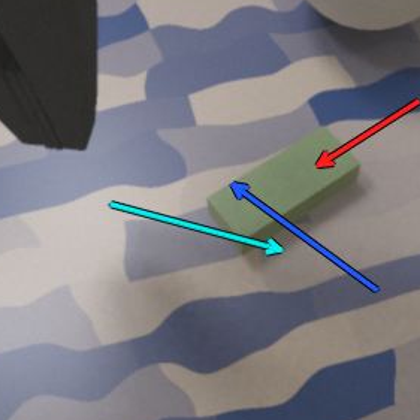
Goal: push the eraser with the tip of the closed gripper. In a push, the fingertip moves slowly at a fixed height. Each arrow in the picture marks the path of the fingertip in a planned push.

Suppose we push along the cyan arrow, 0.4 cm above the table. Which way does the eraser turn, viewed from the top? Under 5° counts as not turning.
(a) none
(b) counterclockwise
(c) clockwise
b
